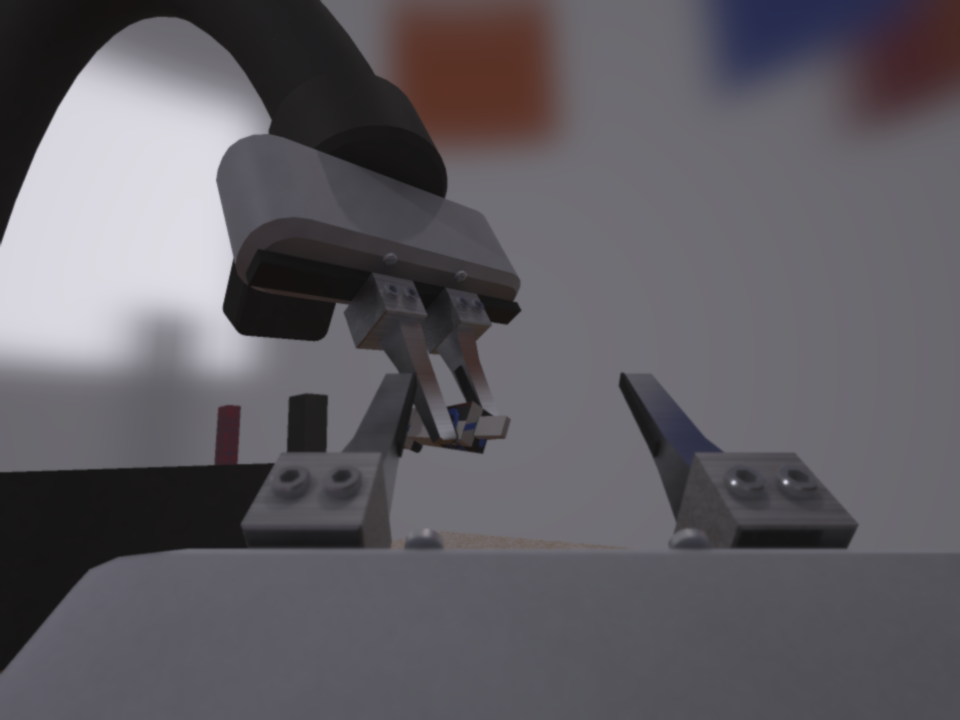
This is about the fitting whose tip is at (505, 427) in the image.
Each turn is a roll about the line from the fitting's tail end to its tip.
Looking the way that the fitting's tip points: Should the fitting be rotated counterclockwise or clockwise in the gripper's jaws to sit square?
clockwise
